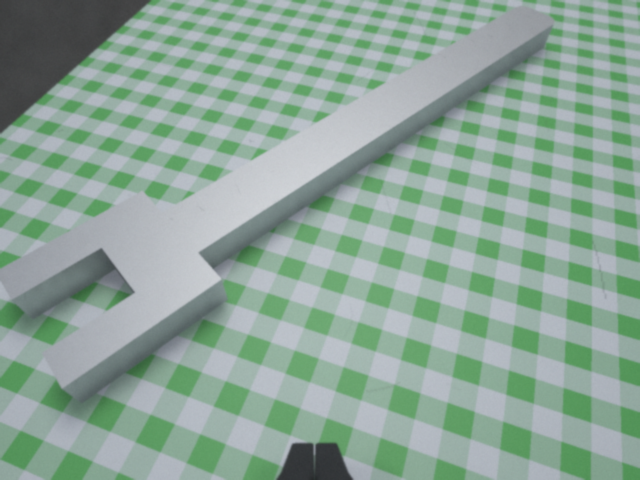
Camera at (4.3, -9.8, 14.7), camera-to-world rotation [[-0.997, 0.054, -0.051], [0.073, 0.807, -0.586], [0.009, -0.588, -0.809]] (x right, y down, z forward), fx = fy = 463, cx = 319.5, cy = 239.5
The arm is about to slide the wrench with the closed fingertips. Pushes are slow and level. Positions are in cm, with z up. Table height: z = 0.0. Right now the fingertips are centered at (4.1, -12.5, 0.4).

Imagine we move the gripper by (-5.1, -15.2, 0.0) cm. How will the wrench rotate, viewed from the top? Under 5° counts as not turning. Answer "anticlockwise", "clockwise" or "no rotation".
anticlockwise

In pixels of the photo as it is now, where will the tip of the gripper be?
(400, 108)

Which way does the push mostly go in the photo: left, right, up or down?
up
